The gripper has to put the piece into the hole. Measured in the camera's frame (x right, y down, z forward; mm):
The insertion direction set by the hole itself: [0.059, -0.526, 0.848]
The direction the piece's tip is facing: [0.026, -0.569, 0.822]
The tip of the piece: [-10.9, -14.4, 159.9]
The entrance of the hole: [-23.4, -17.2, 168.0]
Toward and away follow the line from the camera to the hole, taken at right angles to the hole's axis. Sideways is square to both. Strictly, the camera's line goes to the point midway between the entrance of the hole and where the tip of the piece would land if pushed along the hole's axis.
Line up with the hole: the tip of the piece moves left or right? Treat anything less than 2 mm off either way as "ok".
left

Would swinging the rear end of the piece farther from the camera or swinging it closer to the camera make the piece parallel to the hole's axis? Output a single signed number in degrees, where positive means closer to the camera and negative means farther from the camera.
2.1

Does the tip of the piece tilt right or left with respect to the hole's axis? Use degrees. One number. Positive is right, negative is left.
-2.7

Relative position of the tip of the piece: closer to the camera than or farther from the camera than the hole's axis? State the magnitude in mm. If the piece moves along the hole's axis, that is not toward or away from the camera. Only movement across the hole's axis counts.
closer, 6.1 mm
